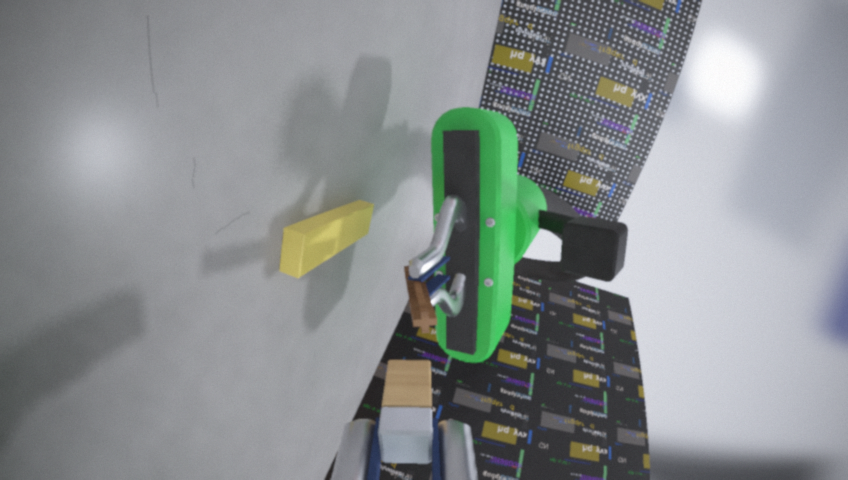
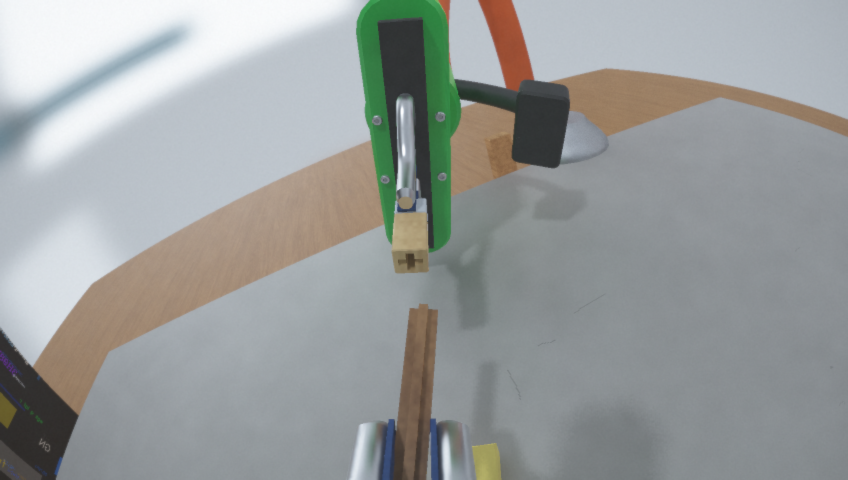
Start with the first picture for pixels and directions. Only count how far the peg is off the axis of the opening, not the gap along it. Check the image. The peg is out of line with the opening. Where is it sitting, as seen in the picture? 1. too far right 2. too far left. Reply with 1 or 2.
1

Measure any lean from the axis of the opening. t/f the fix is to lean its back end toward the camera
true

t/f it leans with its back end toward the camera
false

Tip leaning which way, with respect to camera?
Toward the camera.

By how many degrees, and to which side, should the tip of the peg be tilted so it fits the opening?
5.6° to the left

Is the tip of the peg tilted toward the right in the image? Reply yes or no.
yes

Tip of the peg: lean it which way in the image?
Left

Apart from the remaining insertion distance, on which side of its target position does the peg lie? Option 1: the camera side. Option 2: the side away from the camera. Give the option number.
1

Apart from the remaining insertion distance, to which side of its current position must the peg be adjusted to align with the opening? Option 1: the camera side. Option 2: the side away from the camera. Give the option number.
2
